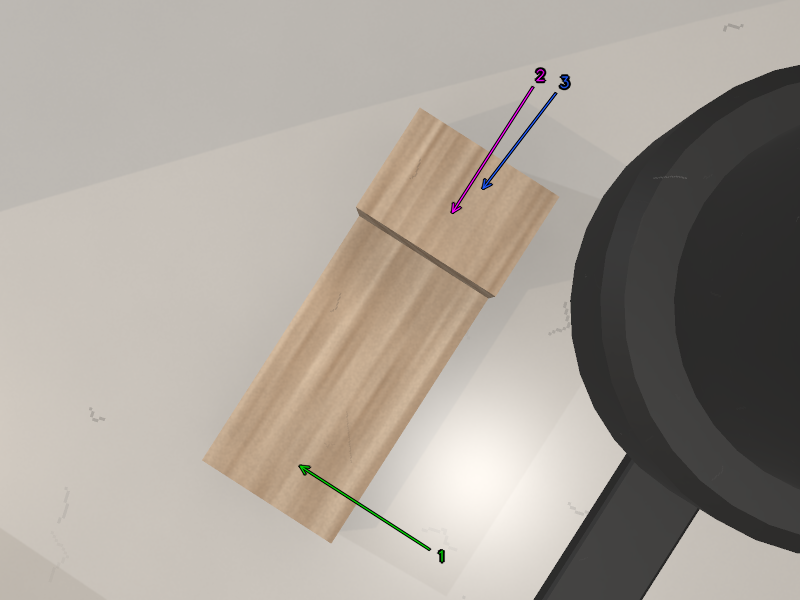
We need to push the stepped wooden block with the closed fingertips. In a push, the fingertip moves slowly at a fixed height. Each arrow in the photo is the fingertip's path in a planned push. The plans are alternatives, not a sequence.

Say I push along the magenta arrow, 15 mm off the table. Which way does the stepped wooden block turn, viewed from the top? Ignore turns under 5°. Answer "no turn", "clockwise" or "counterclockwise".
no turn

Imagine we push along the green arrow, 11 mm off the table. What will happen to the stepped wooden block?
It slides, and turns clockwise by about 20° (seen from above).
